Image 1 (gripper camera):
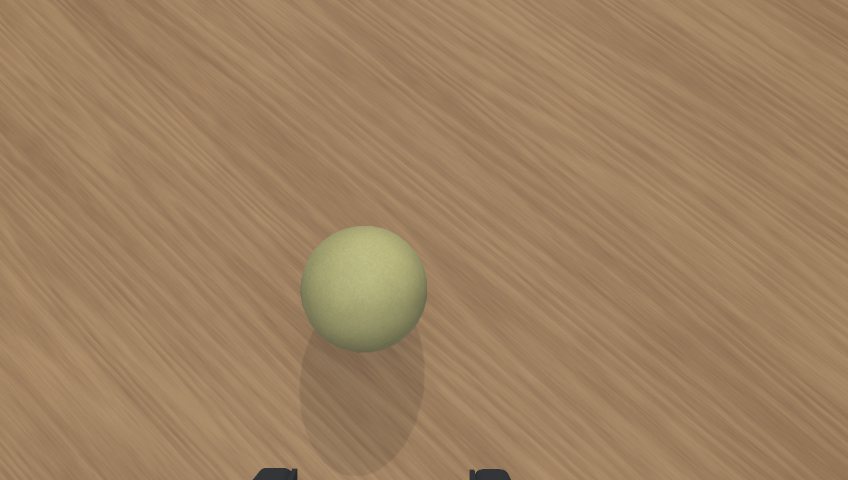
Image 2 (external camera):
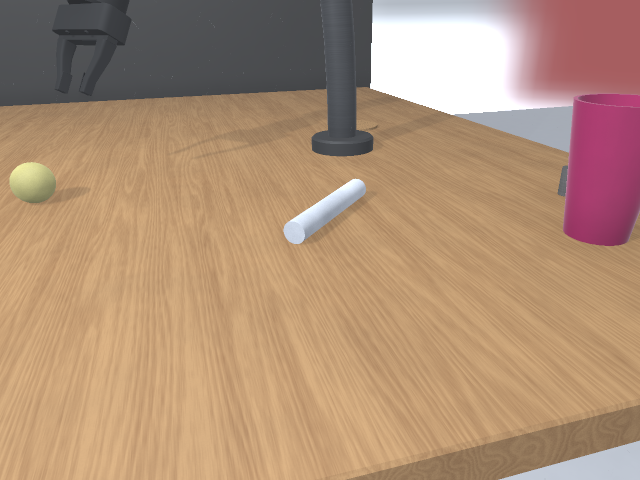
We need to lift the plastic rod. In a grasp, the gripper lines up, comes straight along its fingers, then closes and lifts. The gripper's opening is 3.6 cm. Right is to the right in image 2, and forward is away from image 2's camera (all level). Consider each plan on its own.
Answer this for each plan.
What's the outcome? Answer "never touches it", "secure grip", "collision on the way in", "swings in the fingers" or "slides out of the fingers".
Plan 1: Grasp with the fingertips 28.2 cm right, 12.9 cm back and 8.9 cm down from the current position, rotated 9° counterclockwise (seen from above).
secure grip
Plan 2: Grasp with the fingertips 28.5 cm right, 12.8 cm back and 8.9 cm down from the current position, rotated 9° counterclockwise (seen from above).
secure grip
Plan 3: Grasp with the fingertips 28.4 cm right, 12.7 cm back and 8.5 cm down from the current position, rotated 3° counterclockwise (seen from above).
slides out of the fingers
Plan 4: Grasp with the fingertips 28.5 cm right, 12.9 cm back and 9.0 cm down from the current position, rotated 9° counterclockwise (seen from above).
secure grip
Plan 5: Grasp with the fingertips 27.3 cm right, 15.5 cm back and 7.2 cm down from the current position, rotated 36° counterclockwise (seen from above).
never touches it
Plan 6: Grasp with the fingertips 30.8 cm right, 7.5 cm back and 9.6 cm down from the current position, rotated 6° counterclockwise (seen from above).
secure grip
